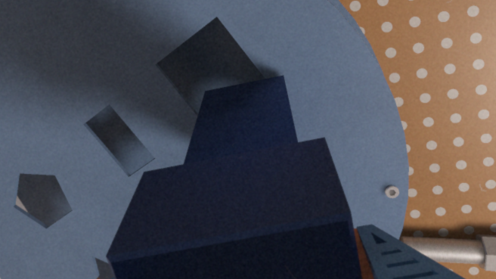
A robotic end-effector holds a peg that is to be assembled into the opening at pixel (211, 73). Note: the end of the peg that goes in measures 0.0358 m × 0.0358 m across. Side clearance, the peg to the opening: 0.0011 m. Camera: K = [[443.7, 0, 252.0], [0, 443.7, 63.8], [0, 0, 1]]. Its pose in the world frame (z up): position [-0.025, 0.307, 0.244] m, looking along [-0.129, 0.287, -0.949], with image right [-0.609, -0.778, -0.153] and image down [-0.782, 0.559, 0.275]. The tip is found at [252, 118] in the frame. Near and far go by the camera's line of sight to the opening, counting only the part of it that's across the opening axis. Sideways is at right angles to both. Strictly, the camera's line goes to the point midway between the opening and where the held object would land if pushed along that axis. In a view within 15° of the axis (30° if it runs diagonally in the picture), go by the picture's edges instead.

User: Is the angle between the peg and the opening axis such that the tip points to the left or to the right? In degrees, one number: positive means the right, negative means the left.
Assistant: -8
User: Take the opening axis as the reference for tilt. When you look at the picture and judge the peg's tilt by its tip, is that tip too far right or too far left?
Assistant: The tip is too far left.
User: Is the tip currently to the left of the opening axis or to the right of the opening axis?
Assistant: Right
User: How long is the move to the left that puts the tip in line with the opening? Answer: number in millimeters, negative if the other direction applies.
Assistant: 27
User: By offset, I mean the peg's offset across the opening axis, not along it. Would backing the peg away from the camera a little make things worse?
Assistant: Yes
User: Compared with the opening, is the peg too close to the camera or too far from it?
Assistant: Too far
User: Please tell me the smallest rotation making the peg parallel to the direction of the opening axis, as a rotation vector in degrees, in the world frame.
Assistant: [-7, 6, 0]
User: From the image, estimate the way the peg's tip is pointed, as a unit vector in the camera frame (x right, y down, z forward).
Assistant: [0.00, -0.29, 0.96]
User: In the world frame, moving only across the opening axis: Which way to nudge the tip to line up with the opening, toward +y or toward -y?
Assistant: +y
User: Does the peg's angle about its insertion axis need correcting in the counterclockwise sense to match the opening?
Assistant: Yes.
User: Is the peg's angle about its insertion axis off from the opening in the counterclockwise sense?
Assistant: No.
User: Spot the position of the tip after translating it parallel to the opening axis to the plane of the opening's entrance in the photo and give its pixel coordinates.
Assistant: [253, 115]
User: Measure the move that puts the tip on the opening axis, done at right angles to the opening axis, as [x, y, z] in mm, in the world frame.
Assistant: [27.5, 3.5, 0.0]
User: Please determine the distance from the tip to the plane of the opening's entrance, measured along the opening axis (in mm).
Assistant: 3 mm
